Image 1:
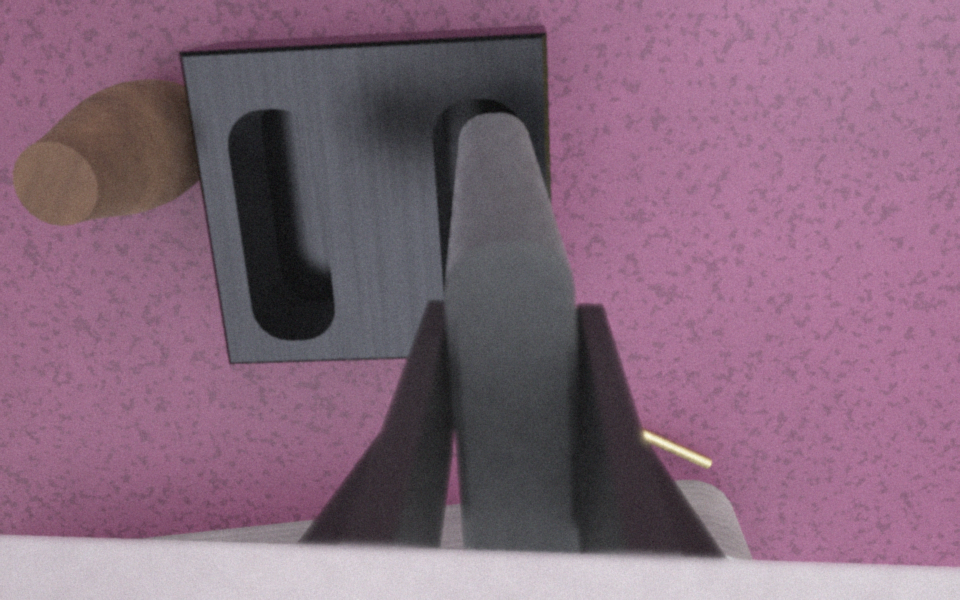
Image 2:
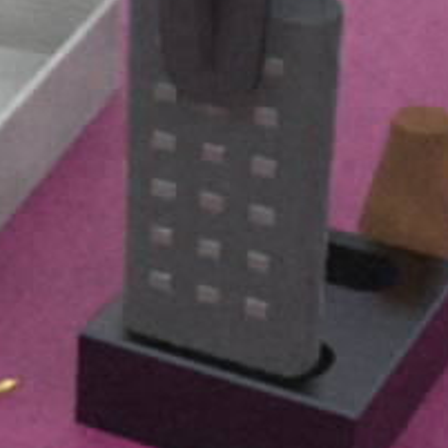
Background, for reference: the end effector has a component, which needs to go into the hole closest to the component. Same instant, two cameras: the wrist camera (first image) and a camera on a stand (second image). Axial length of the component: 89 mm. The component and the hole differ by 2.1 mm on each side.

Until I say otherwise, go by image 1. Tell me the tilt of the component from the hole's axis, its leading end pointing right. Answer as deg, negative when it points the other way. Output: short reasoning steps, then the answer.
Leading end at (498, 224)
50 mm back along its center line: (506, 312)
If it were straight, that would be at (489, 312)
The difference has a component of 16.2 px right
At about 6.52 px/mm, that's 16.2 / 6.52 = 2.5 mm
Its rear end leans asin(2.5 / 50) = 3° that way, so its leading end points left
=> -3
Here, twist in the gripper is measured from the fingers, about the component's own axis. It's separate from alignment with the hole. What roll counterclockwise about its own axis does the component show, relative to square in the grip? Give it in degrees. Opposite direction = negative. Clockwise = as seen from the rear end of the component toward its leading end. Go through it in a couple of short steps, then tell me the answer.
Across its leading end, its midline runs from (469, 226) to (526, 223)
Square in the fingers, that would run from (469, 224) to (526, 224)
So it's rolled about 4° counterclockwise
=> +4
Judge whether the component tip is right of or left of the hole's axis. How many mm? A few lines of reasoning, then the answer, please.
Leading end at (498, 224), hole at (482, 222)
Gap along the axis ≈ 0.5 mm
Pushed straight in, it lands at (498, 224)
Its miss has a component of 16.0 px right
Scale that way ≈ 4.85 px/mm
Offset = 16.0 / 4.85 = 3.3 mm
=> right, 3.3 mm
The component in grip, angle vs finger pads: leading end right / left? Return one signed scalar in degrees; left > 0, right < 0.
+3
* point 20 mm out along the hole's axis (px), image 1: (477, 250)
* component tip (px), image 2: (219, 340)
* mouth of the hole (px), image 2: (227, 336)
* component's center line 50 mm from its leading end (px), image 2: (227, 150)
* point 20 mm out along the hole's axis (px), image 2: (232, 261)
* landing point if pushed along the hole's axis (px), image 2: (219, 342)
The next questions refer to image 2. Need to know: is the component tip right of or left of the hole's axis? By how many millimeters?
left, 1.7 mm
